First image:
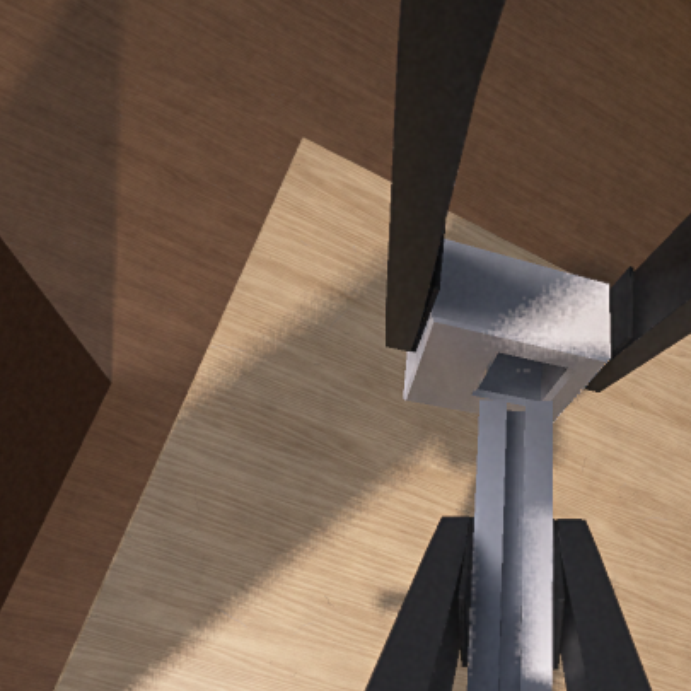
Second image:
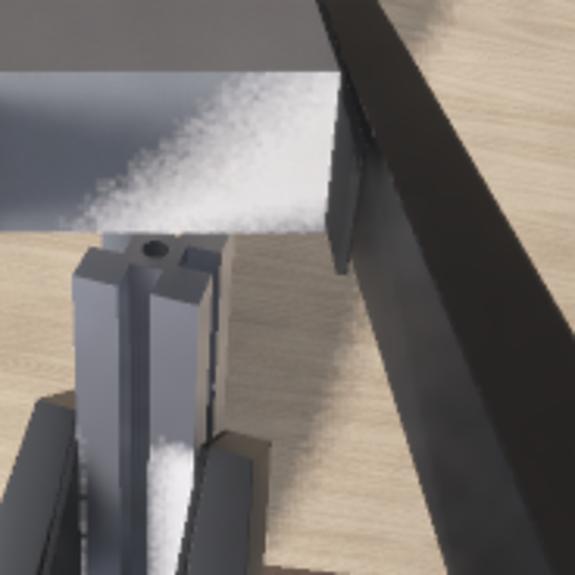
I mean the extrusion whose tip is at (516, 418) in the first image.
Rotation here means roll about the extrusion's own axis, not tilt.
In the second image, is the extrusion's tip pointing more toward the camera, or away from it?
toward

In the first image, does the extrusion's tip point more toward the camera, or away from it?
away
